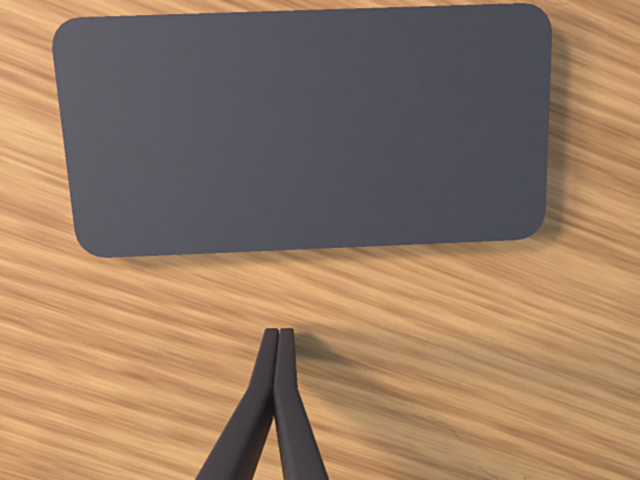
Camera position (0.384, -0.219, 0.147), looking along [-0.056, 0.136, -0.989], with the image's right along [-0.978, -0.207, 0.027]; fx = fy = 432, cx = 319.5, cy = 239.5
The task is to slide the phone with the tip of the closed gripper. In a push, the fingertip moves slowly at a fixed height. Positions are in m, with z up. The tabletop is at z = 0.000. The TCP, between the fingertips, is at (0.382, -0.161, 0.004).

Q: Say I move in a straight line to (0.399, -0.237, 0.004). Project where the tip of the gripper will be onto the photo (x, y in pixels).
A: (275, 110)

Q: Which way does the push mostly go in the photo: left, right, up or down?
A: up

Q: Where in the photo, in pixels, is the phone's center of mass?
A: (309, 135)

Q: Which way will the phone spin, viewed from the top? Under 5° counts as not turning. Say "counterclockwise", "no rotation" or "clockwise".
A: clockwise

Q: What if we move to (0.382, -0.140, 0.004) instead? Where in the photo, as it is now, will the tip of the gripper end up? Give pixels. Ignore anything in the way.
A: (268, 398)
